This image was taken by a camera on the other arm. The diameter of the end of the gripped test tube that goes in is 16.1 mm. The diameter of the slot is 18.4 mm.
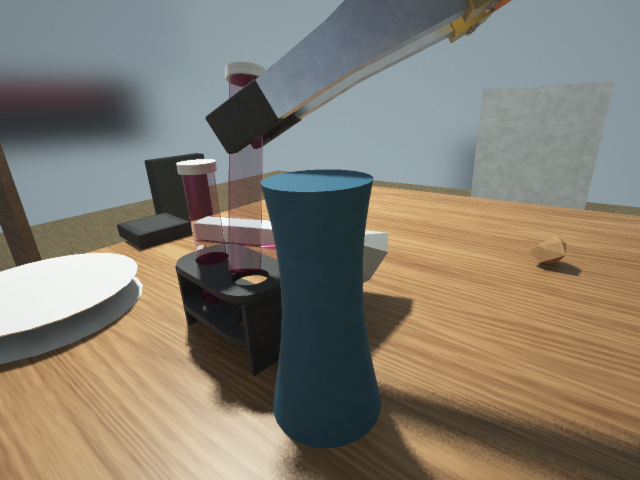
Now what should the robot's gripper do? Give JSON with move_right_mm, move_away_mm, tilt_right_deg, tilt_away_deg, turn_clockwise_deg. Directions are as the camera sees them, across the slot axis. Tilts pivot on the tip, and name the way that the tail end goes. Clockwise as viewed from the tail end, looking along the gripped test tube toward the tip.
{"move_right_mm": 2.4, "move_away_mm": -1.8, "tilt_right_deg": -8, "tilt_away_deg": -15, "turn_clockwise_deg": 0}
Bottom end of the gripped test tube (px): [244, 270]
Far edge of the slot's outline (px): [249, 268]
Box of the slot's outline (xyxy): [231, 268, 268, 285]
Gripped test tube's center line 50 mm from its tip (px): [245, 170]
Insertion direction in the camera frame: [0.04, 0.93, 0.35]
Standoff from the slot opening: 2.6 mm
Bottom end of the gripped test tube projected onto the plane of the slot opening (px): [245, 275]
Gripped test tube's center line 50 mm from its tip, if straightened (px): [231, 171]
